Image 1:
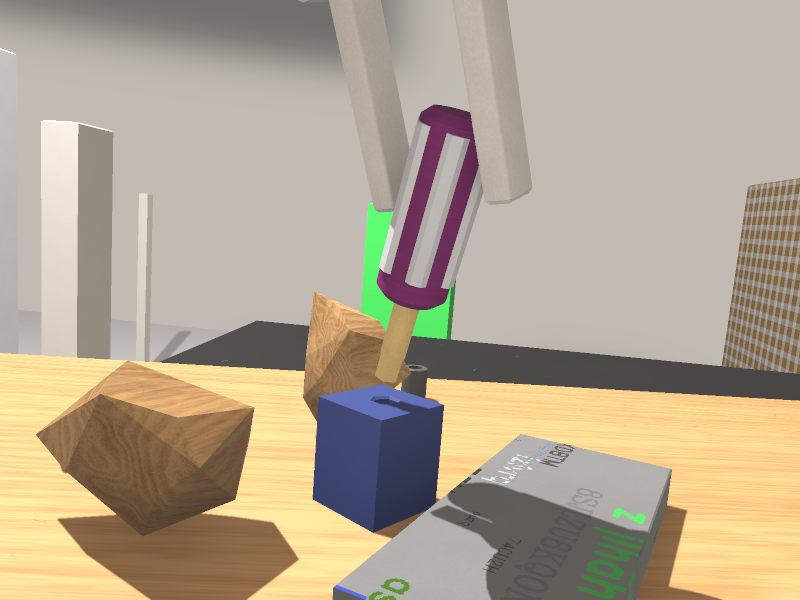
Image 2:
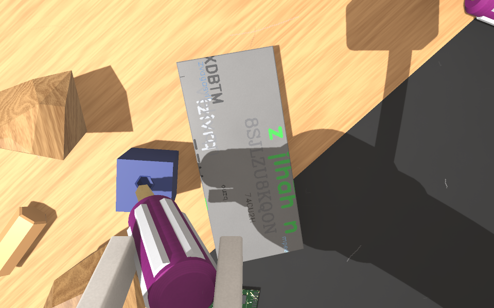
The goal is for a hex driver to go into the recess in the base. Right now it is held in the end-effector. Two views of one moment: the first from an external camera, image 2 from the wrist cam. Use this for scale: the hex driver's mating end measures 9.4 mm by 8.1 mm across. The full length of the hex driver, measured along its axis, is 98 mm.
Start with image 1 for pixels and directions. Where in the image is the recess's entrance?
(385, 400)

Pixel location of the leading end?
(386, 377)

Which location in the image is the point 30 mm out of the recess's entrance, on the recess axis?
(391, 321)

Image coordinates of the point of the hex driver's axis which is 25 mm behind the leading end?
(403, 318)

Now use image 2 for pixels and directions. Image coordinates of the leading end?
(143, 191)

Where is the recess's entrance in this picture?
(144, 184)

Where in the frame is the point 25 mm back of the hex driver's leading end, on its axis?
(150, 208)

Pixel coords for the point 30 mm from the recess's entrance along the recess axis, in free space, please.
(134, 199)

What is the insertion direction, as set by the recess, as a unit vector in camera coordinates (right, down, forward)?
[-0.11, -0.19, 0.98]

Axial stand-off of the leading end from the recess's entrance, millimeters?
9.2 mm

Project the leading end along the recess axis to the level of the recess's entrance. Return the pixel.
(146, 186)

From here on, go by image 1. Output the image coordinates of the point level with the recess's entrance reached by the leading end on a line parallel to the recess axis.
(384, 401)

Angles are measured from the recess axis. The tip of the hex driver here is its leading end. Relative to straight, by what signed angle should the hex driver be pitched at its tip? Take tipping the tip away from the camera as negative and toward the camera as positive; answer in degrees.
+17°

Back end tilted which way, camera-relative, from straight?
Toward the camera.

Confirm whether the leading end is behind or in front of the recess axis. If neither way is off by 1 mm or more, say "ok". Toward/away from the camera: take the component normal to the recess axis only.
In front

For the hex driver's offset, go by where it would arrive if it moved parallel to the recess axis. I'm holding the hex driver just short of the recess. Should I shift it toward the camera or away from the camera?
I should shift it away from the camera.

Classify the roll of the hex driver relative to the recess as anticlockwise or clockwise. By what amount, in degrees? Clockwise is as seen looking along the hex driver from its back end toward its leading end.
5° anticlockwise

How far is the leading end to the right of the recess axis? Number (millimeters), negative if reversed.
-0.5

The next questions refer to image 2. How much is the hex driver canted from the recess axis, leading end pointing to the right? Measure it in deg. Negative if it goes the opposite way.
-19

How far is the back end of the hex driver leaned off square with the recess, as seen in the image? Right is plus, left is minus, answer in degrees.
19°
